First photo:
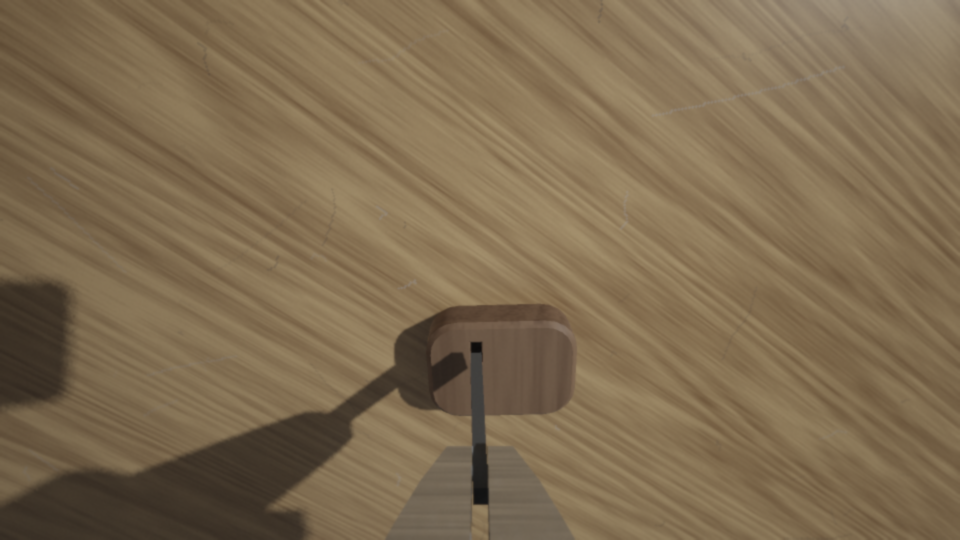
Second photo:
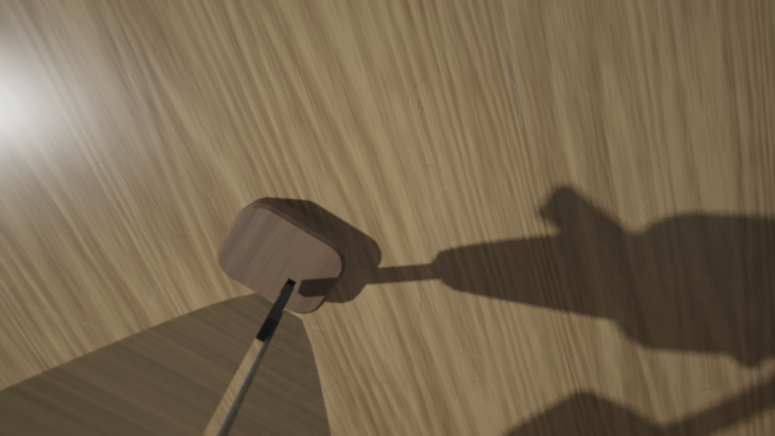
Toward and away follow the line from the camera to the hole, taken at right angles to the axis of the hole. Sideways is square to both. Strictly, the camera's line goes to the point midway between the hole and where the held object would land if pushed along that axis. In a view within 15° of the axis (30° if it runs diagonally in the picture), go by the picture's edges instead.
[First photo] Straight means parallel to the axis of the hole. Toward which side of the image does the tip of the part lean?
Left
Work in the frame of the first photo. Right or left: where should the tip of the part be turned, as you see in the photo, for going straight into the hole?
right
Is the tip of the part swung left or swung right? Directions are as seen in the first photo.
It's swung left.
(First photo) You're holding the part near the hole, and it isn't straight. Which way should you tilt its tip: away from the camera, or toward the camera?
away
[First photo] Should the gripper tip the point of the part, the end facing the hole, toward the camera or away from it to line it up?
Away from it
